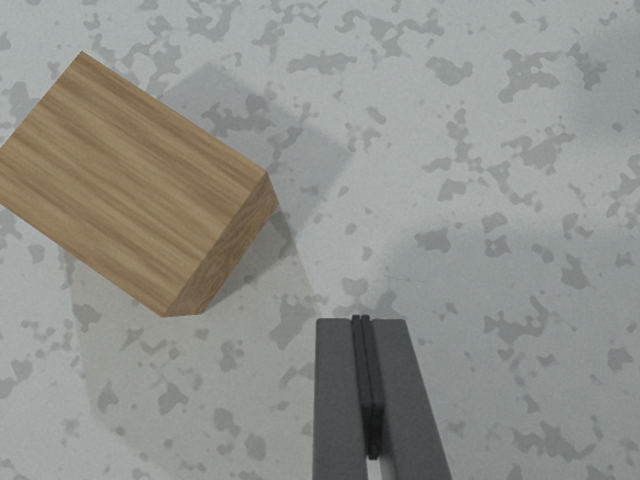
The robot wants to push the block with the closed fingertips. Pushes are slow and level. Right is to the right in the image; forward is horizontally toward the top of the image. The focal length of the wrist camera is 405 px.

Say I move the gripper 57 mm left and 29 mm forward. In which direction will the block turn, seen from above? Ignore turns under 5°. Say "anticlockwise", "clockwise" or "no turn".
clockwise

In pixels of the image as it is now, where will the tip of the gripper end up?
(134, 223)

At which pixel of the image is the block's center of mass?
(147, 194)

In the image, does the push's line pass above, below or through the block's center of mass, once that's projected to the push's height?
Below it

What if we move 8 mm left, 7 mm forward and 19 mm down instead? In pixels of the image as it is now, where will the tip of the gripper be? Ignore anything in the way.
(325, 308)
